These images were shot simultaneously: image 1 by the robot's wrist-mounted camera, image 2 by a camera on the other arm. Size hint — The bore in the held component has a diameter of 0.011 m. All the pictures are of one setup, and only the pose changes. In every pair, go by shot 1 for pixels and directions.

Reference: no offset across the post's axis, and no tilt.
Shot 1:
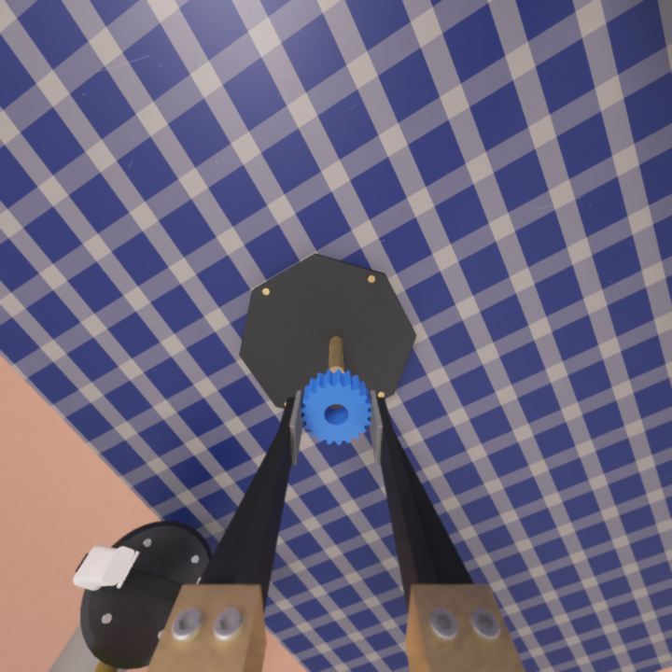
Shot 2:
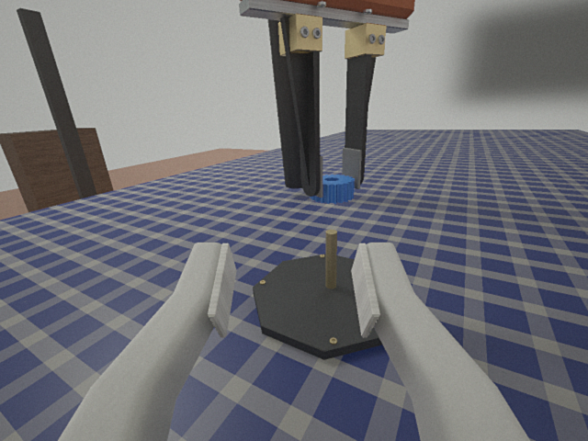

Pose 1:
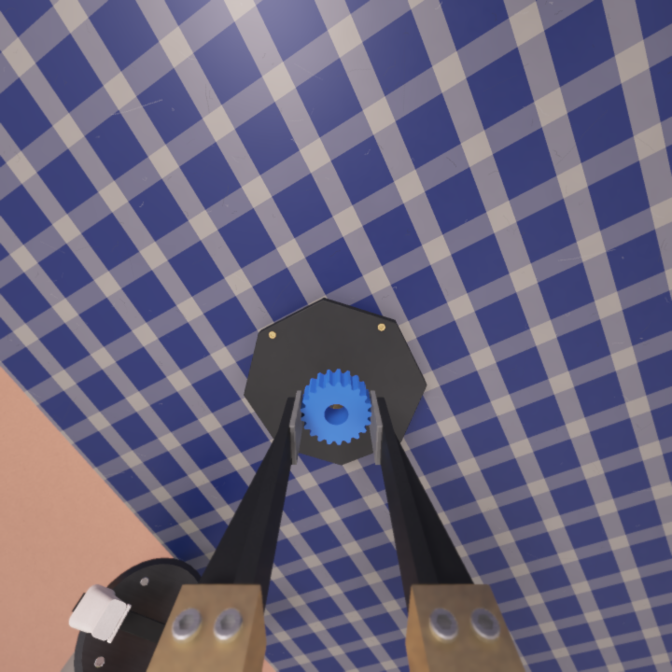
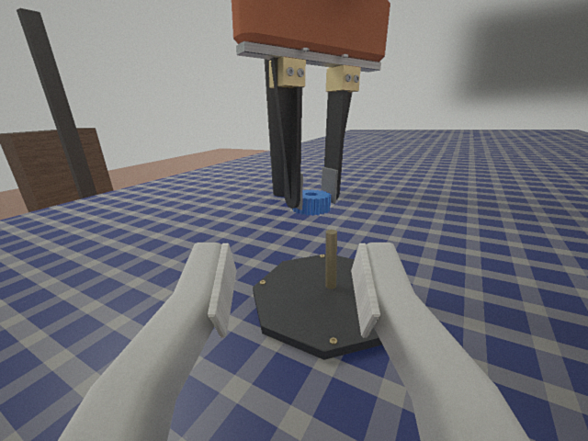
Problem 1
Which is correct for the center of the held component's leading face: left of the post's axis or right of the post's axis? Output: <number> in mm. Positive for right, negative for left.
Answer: -3

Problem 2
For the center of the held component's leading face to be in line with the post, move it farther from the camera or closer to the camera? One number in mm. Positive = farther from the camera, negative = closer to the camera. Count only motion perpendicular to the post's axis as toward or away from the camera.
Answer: 27

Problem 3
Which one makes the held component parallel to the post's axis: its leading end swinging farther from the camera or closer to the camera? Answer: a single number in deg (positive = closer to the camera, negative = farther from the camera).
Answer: 0
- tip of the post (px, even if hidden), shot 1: [338, 432]
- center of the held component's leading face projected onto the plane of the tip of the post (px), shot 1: [337, 388]
